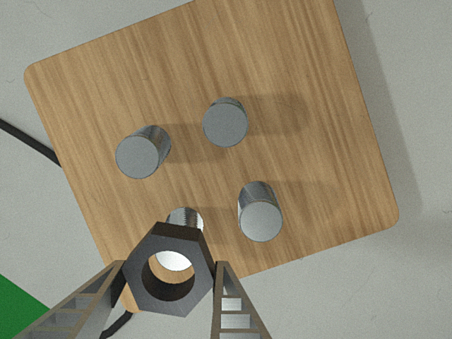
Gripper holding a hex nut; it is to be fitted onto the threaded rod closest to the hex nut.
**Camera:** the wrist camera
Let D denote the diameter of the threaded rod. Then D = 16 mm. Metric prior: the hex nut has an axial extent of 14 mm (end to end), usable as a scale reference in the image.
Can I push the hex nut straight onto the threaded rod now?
Yes. It's lined up and straight, so guide it straight on.
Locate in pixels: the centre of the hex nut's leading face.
[173, 260]
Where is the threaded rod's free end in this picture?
[175, 251]
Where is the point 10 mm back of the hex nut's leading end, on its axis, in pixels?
[169, 272]
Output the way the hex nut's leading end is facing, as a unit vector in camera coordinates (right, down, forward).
[0.02, -0.20, 0.98]
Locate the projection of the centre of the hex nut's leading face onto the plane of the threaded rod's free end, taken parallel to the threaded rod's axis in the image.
[176, 251]
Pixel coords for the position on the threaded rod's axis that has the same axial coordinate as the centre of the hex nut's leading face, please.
[173, 259]
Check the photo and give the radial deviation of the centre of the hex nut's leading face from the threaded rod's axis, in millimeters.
0.2 mm
